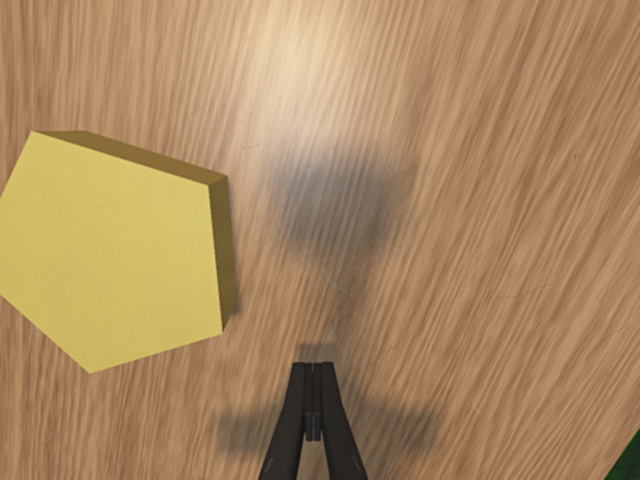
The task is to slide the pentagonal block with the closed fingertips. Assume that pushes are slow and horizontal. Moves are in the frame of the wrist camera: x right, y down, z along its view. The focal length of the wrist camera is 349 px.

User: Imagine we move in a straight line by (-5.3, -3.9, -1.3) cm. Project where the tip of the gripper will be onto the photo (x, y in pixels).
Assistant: (136, 265)

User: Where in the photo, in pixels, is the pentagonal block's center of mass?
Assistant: (126, 252)

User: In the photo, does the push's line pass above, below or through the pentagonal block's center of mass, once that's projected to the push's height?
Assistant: Through it

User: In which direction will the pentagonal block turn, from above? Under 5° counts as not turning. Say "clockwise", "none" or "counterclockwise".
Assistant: none
